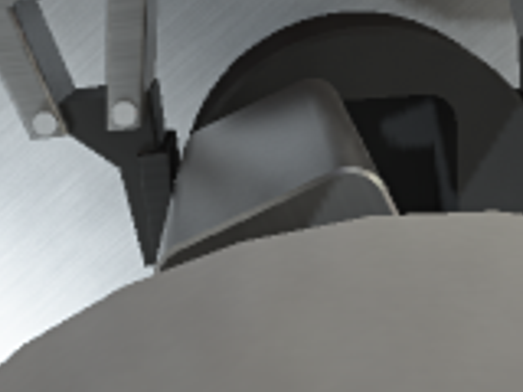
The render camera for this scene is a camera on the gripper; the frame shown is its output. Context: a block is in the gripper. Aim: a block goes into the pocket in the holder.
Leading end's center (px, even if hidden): [302, 210]
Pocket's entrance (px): [375, 218]
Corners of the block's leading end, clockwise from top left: [177, 143], [323, 72], [419, 273], [282, 336]
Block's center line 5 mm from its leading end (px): [303, 219]
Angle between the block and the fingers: 0 deg
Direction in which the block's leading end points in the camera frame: [-0.01, -0.25, 0.97]
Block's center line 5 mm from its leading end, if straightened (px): [304, 219]
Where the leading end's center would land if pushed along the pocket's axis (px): [301, 206]
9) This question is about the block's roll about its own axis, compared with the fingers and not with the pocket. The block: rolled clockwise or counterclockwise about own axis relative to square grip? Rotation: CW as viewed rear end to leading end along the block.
Counterclockwise
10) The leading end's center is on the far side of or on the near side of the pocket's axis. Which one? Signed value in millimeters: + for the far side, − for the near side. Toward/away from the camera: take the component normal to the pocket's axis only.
-6.6
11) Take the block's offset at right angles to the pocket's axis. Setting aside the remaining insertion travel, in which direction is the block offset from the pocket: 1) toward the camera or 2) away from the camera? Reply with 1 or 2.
1
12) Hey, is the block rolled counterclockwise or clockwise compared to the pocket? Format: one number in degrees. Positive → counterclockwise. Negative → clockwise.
22
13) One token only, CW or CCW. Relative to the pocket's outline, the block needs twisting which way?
CW
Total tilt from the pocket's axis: 1 deg
